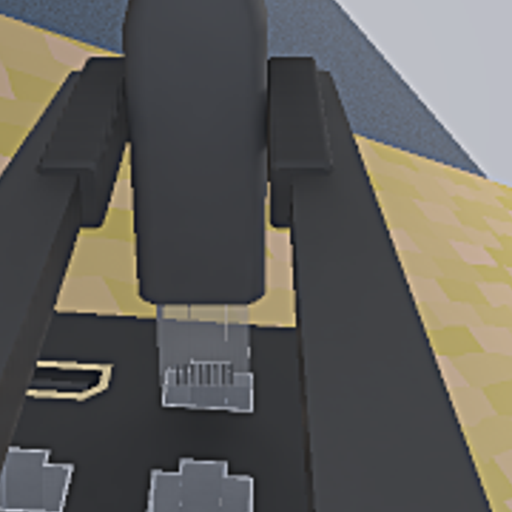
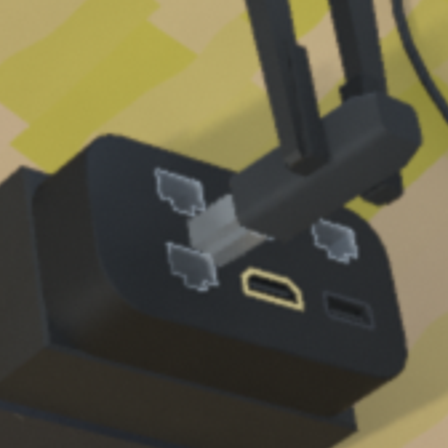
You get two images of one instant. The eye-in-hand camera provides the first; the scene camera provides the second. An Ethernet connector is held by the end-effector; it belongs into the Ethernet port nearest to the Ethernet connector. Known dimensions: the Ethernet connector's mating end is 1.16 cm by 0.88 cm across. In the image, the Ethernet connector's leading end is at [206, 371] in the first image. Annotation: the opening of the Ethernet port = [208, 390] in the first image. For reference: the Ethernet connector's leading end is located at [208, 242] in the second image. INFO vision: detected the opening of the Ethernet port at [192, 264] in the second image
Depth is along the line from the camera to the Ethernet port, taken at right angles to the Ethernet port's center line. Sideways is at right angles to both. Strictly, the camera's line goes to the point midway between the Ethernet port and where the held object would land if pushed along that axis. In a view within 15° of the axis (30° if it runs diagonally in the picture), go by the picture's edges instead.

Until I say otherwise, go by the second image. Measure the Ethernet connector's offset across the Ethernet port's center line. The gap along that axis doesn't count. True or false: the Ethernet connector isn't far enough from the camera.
False

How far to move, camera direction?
2.2 mm toward the camera.

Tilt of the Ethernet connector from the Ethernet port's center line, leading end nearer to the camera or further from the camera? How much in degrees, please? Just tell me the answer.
Nearer, 4°

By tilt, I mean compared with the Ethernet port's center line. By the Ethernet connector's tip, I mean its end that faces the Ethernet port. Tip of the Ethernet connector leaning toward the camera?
Yes

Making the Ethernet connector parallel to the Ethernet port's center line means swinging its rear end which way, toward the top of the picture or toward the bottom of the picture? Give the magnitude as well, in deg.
Up, 3°
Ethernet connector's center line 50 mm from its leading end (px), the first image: [196, 15]
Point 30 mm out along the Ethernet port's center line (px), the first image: [224, 203]
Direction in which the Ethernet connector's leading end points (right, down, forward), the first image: [0.00, 0.91, 0.41]
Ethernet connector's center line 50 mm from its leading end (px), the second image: [378, 131]
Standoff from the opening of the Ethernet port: 5.5 mm
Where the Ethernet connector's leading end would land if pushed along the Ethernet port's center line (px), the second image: [192, 254]
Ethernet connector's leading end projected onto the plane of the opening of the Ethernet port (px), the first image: [203, 403]

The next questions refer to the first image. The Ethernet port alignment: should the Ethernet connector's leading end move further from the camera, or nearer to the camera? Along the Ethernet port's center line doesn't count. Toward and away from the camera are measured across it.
Further

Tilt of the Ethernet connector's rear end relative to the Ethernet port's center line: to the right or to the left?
Left
